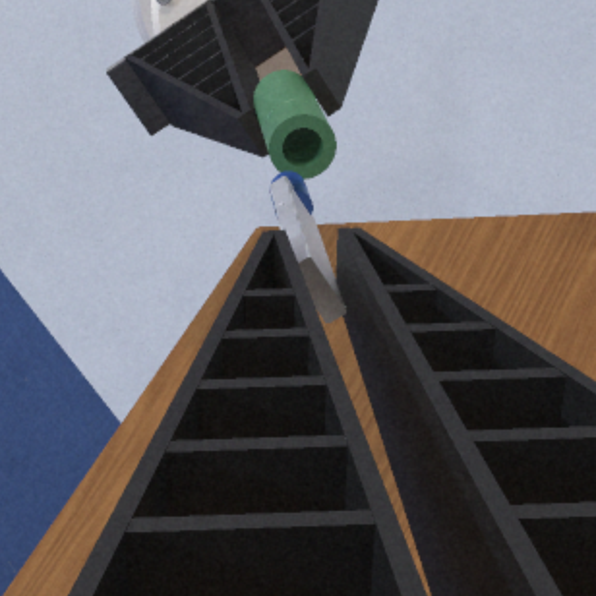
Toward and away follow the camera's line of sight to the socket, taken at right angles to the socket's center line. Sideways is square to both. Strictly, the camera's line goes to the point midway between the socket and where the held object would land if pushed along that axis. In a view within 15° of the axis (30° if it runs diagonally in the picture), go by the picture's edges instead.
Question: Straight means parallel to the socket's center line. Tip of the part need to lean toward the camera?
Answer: Yes

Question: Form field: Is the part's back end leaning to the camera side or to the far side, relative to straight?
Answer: The back end leans 3° to the camera side.

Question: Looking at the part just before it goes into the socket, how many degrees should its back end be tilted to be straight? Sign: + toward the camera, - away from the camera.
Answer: -3°

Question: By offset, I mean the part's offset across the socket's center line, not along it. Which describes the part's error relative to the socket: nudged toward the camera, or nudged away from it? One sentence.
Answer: It's nudged away from the camera.

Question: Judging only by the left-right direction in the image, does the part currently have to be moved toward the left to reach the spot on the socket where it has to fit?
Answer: No
